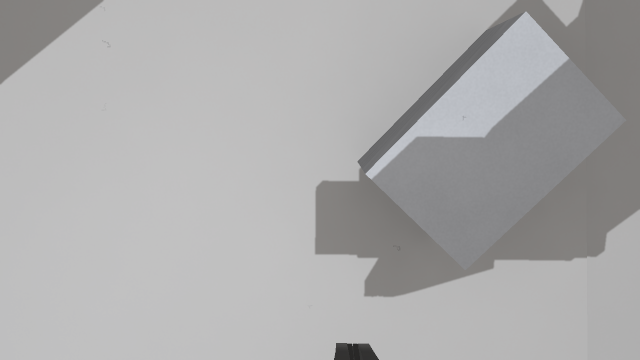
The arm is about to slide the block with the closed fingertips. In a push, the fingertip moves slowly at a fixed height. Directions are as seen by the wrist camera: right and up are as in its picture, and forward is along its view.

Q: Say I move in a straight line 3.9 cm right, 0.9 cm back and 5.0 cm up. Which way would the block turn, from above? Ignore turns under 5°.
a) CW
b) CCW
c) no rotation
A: b

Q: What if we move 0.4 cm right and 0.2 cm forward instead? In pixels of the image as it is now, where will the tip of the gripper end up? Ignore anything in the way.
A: [364, 348]

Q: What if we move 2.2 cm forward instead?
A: [347, 326]
